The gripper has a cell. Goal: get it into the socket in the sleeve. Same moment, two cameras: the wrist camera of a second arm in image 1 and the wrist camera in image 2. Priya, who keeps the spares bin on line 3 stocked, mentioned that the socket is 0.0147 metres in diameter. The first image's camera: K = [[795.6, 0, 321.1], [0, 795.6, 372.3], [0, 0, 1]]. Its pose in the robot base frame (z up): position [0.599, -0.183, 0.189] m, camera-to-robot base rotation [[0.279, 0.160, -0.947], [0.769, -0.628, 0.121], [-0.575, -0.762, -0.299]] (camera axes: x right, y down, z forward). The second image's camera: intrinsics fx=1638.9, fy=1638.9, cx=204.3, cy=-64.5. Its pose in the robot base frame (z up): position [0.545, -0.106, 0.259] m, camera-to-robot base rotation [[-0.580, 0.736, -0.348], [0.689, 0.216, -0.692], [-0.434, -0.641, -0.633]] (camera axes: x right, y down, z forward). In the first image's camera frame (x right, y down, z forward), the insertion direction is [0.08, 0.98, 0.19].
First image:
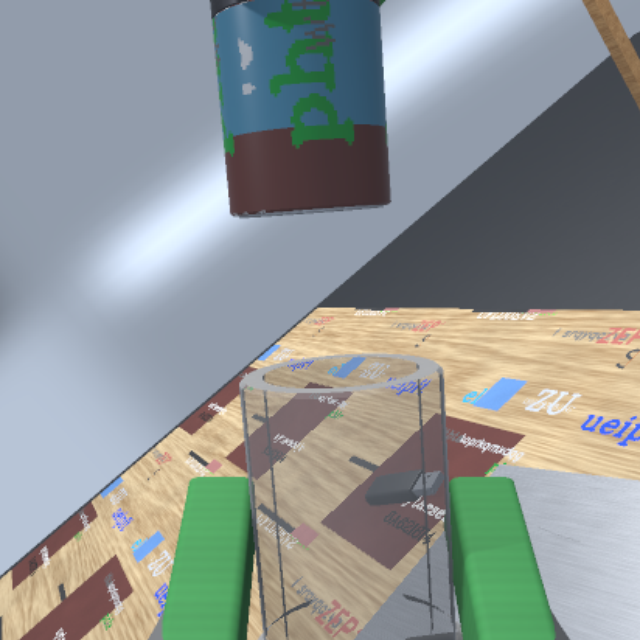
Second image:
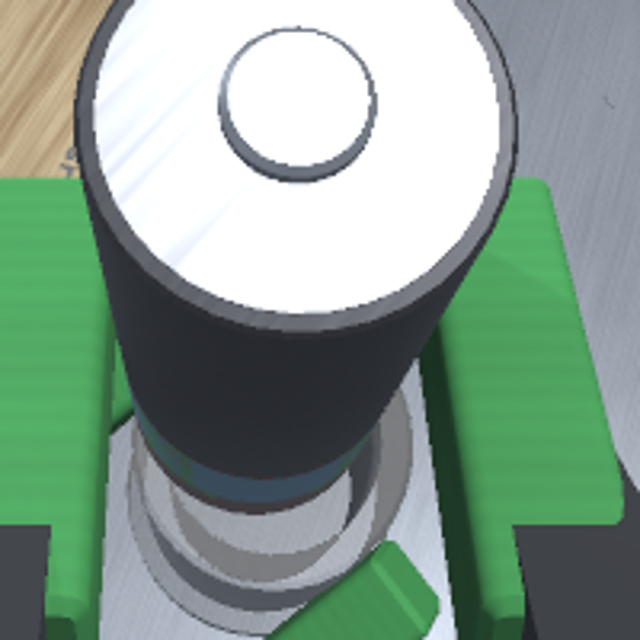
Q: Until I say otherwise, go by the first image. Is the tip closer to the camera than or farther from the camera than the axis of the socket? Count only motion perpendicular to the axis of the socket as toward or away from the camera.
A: Closer
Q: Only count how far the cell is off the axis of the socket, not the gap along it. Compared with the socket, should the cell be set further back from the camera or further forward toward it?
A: Further back
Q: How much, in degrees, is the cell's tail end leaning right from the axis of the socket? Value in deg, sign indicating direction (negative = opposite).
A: 0.0
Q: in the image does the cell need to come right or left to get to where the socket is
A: right
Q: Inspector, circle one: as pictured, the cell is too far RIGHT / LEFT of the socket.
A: Left
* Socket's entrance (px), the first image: (340, 371)
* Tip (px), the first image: (311, 212)
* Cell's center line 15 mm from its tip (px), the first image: (297, 34)
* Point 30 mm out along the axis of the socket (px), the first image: (315, 31)
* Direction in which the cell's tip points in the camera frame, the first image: [0.08, 0.98, 0.19]
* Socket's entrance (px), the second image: (272, 438)
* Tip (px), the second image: (253, 389)
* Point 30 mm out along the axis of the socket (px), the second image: (295, 349)
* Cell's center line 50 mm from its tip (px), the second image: (296, 110)
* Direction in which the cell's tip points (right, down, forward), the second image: [0.00, 0.43, 0.90]
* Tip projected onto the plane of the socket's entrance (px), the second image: (247, 427)
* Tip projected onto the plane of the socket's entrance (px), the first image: (323, 374)
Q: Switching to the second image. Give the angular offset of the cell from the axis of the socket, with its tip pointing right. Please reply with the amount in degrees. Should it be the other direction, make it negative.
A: 0.0
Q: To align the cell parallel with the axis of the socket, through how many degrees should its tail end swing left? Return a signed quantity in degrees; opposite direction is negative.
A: 0.0
